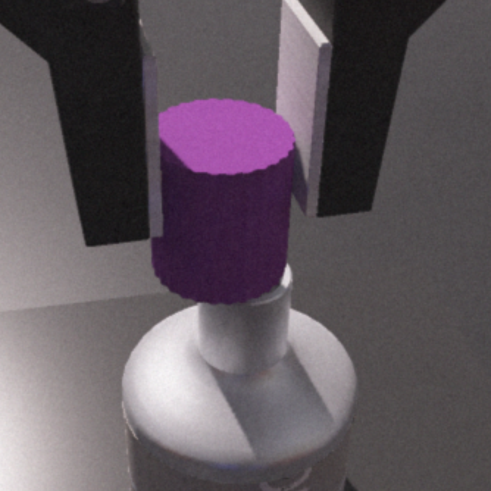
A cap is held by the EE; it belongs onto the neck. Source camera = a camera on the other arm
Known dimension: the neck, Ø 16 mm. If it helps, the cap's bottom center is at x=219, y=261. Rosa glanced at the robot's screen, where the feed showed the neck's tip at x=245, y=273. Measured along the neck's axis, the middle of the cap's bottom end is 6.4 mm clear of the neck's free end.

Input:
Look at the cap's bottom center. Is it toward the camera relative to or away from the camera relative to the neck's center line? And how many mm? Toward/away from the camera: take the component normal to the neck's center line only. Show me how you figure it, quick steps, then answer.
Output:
Bottom at x=219, y=261, neck at x=245, y=273
Gap along the axis ≈ 6.4 mm
Pushed straight on, it lands at x=219, y=292
Its miss has a component of 19.4 px toward the camera
Scale that way ≈ 3.83 px/mm
Offset = 19.4 / 3.83 = 5.1 mm
Answer: 5.1 mm toward
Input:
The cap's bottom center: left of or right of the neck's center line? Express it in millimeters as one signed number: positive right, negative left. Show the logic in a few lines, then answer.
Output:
Bottom at x=219, y=261, neck at x=245, y=273
Gap along the axis ≈ 6.4 mm
Pushed straight on, it lands at x=219, y=292
Its miss has a component of 25.5 px left
Scale that way ≈ 6.06 px/mm
Offset = 25.5 / 6.06 = 4.2 mm
Answer: -4.2
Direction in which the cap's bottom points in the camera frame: [-0.07, 0.78, 0.63]
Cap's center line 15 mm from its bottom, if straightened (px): x=220, y=181
